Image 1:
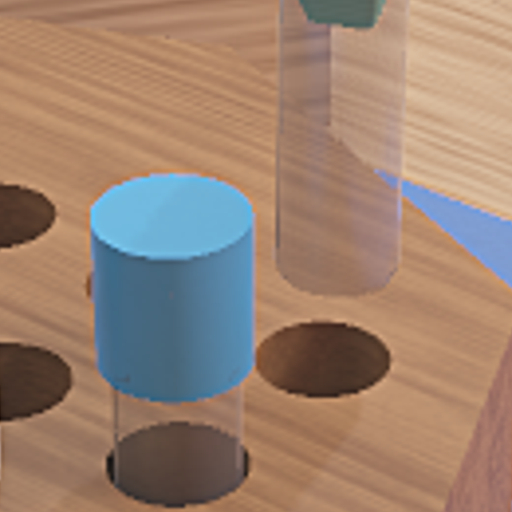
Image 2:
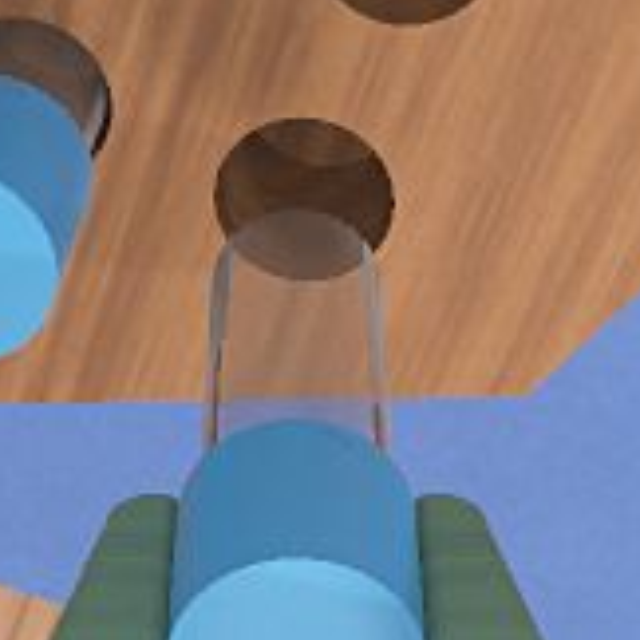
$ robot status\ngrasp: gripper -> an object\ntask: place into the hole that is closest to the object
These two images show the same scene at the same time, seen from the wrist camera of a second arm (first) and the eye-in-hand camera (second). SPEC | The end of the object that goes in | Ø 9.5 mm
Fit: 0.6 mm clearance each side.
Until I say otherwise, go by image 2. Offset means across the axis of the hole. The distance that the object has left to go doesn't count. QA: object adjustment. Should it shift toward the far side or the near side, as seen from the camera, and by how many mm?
Near side, 0.9 mm

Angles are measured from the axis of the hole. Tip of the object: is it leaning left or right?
Left.
